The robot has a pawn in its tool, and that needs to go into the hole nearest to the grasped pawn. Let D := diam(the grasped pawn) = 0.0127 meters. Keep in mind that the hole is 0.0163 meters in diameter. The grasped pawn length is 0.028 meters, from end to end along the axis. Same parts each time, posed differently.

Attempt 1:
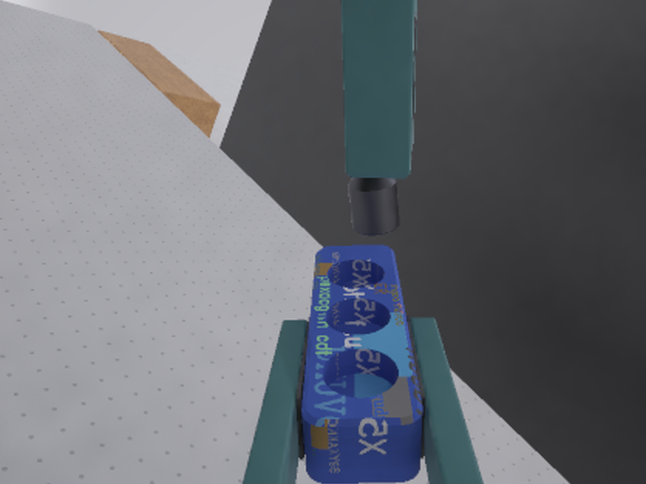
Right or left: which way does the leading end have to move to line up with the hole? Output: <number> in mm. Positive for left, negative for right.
5.8

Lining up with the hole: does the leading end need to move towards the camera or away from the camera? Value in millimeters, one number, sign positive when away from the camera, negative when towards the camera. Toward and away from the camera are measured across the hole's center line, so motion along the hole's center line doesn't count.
0.5

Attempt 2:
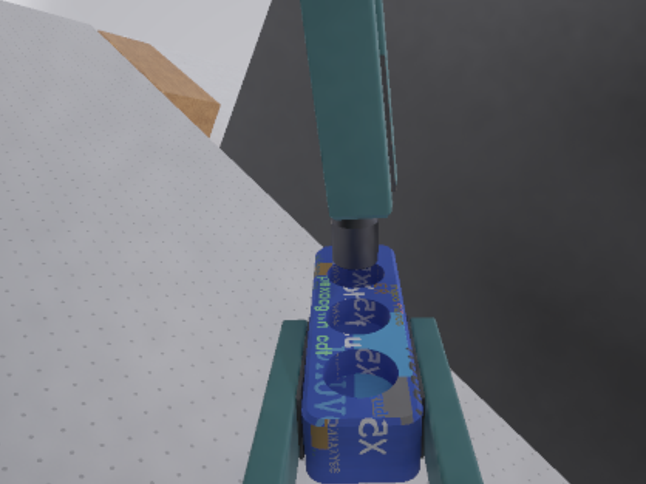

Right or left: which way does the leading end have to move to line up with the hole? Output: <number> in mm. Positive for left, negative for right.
0.0

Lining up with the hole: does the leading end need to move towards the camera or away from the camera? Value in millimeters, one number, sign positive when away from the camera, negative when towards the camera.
0.0

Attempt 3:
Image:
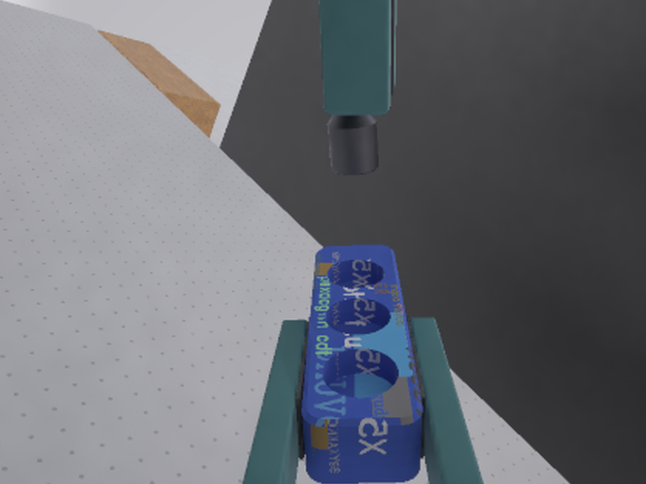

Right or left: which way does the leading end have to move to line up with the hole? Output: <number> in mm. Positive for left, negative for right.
0.4

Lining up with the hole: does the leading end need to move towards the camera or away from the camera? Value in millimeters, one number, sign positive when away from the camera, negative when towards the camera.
-4.7

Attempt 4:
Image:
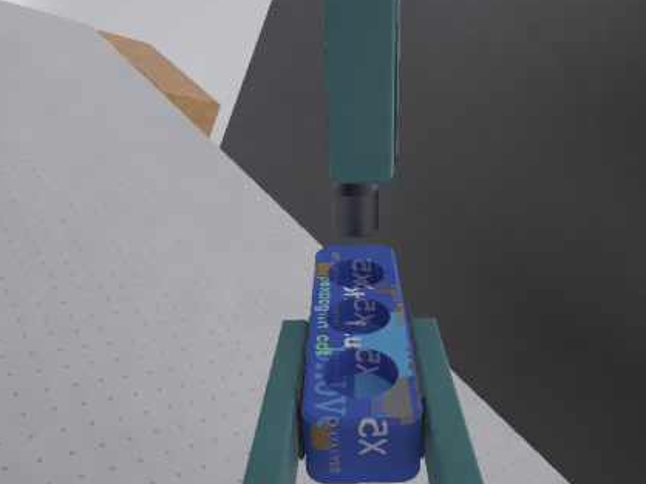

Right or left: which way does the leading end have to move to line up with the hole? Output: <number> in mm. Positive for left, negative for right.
0.3

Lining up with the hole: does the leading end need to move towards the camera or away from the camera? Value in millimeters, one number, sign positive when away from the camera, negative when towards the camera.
-4.4

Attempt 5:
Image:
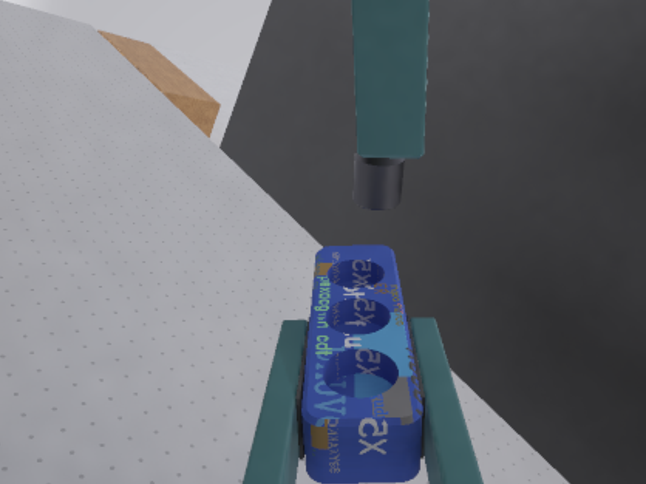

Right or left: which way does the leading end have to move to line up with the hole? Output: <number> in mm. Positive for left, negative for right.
5.8

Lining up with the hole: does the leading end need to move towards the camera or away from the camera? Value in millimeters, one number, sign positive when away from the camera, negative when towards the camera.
0.6

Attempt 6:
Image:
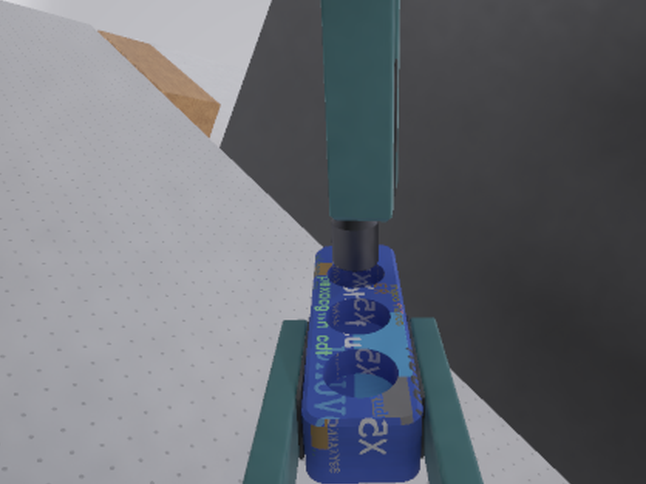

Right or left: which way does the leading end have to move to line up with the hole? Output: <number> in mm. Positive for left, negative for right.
0.0

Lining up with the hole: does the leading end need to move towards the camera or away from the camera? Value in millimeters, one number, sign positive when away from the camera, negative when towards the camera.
0.0
